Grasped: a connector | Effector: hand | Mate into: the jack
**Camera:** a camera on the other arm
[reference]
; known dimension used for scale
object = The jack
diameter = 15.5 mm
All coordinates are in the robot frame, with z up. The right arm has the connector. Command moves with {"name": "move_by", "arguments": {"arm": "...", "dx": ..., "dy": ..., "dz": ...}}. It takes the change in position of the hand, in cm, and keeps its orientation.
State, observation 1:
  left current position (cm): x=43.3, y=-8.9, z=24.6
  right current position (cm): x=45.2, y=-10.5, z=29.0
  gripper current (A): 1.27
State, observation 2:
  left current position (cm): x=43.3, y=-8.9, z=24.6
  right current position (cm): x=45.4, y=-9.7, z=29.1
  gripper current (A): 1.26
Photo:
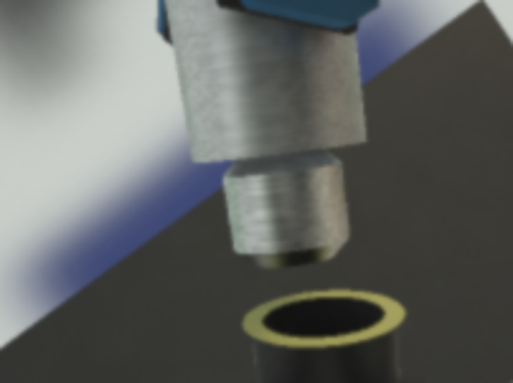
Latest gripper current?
1.26 A

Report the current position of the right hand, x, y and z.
x=45.4, y=-9.7, z=29.1

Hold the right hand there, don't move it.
{"name": "move_by", "arguments": {"arm": "right", "dx": 0.0, "dy": 0.0, "dz": 0.0}}
